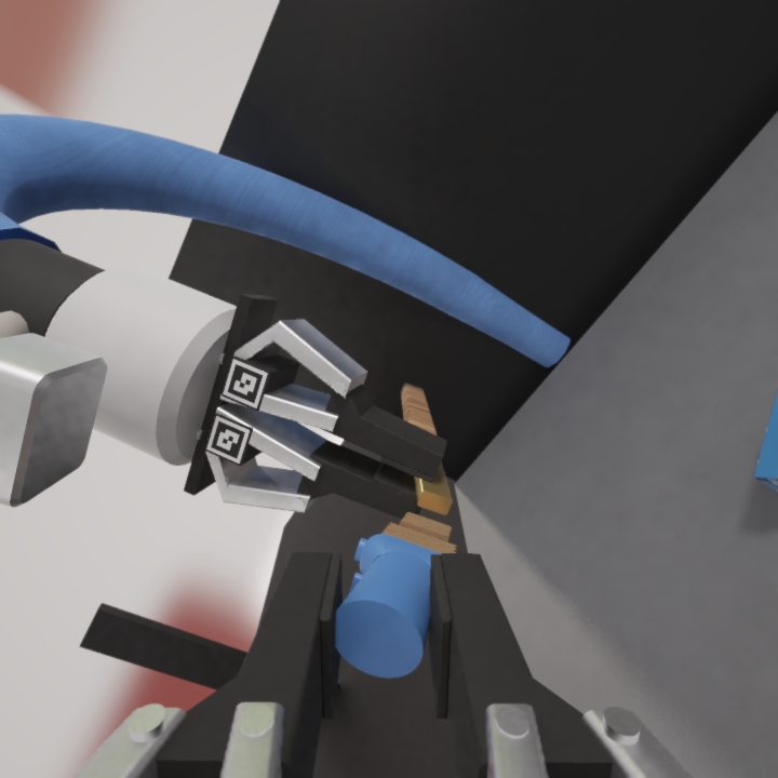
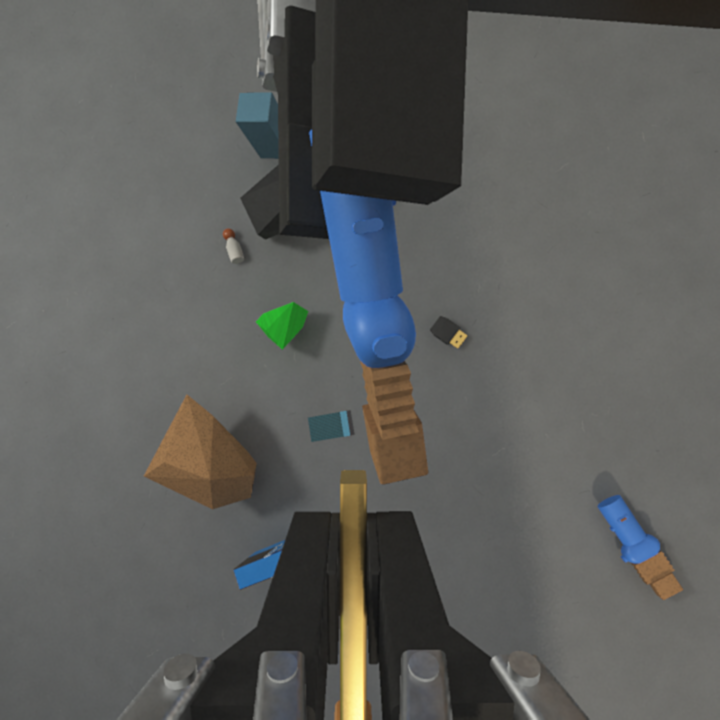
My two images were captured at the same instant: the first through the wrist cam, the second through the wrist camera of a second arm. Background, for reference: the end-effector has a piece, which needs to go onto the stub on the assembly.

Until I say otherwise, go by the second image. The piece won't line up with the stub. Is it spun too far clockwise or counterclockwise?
It's spun 5.5° too far counterclockwise.
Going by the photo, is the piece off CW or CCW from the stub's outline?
It's off 5.5° CCW.
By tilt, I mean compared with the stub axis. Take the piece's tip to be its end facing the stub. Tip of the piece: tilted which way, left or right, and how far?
8.8° to the right
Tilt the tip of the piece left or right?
Left
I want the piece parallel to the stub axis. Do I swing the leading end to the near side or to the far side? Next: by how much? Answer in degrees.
near side, 16.9 degrees
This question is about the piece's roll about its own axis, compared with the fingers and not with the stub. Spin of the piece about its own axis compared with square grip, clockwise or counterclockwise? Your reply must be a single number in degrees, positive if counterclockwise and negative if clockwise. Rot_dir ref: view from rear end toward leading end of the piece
-15.8
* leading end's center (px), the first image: (425, 534)
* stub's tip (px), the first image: (434, 502)
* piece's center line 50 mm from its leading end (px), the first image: (400, 586)
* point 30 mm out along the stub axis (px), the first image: (444, 548)
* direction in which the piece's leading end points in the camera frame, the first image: [0.20, 0.03, 0.98]
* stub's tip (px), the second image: (353, 476)
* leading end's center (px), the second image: (397, 462)
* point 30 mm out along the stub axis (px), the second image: (353, 359)
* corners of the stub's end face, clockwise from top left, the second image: (341, 470), (365, 470), (367, 484), (339, 484)
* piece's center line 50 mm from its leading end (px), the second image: (367, 265)
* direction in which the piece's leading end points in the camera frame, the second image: [0.16, 0.94, 0.31]
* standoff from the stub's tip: 3.7 mm
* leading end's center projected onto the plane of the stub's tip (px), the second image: (397, 476)
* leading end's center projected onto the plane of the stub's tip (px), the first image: (424, 529)
